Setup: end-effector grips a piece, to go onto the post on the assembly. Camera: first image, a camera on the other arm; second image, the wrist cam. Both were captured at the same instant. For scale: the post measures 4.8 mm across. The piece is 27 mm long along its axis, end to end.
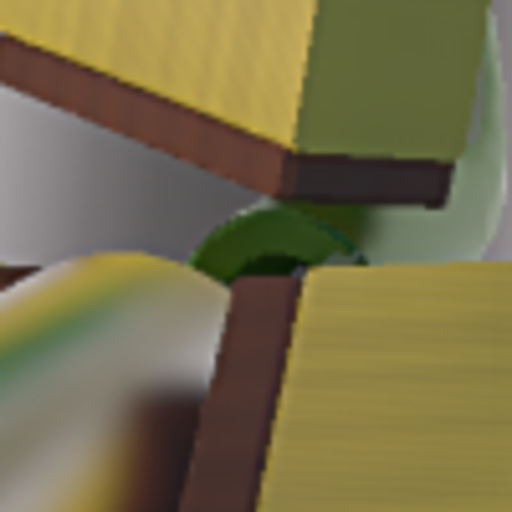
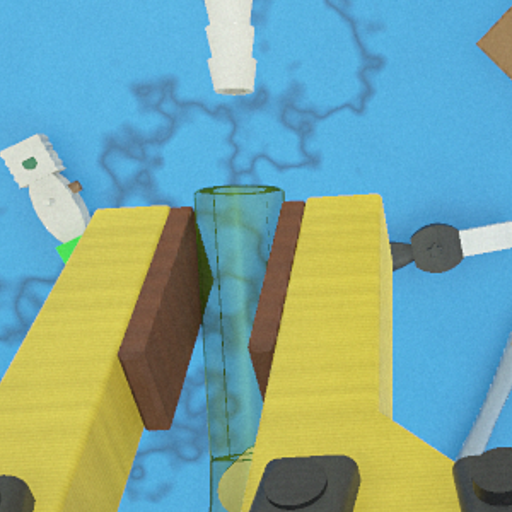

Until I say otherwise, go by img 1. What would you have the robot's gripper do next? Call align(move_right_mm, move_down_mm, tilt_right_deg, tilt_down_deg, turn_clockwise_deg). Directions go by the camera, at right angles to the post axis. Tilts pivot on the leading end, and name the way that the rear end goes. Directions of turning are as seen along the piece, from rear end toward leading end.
align(-0.1, 0.1, 0, 0, 0)

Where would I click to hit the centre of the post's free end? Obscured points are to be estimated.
(219, 356)

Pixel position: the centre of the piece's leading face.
(278, 313)

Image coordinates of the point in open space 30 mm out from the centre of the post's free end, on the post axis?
(367, 247)

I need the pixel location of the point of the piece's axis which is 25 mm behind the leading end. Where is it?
(390, 230)

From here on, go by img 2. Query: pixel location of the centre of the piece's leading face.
(239, 190)

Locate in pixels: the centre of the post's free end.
(234, 91)

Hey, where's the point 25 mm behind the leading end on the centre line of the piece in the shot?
(254, 432)

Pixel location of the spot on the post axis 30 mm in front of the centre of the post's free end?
(251, 383)

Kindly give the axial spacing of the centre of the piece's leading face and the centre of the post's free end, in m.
0.0101 m

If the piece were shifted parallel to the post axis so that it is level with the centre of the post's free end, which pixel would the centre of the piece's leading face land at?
(233, 91)

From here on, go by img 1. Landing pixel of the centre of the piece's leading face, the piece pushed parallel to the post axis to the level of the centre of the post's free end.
(223, 355)

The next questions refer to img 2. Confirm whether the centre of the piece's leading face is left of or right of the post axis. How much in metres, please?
Left, 0.0001 m
